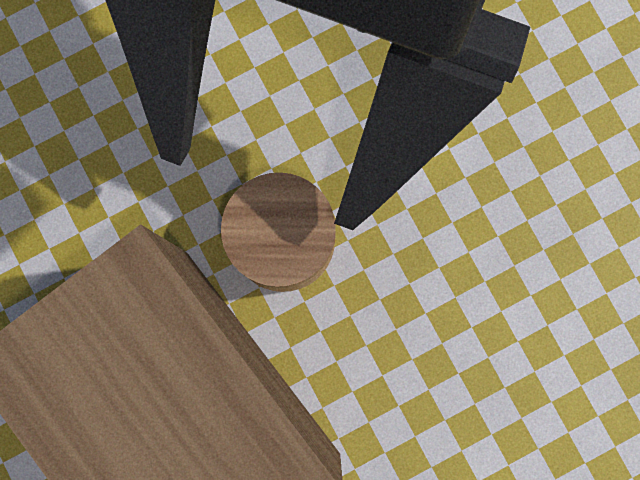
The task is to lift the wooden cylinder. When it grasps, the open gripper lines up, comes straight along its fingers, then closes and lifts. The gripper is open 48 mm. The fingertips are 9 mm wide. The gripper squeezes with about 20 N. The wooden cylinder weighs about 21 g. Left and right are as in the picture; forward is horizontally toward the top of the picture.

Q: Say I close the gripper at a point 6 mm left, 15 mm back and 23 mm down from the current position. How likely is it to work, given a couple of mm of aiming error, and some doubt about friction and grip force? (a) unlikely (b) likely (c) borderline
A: c
